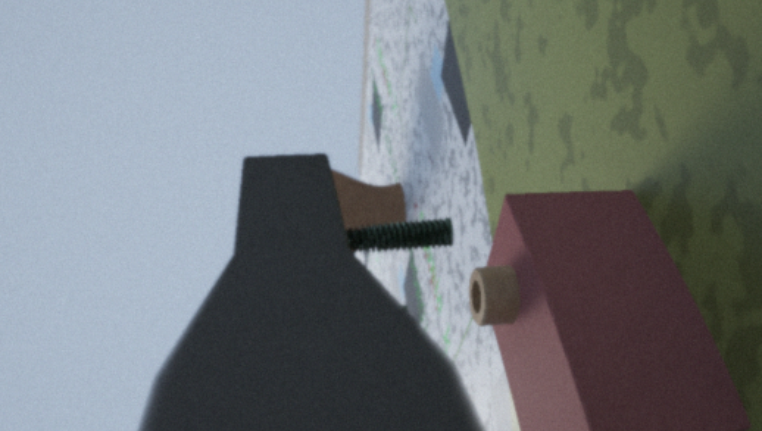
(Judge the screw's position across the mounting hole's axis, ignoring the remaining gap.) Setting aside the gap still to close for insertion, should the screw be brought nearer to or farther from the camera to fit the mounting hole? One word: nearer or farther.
farther

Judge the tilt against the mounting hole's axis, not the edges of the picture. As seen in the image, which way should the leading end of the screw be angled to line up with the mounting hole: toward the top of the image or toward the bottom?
bottom

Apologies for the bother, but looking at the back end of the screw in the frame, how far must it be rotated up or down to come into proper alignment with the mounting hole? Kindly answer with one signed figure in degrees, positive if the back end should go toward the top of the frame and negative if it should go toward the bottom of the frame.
+2°

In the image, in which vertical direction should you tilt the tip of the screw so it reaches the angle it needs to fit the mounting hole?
Down

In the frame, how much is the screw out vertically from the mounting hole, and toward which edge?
11.0 mm, toward the top edge

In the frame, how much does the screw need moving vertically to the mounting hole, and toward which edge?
11.0 mm, toward the bottom edge
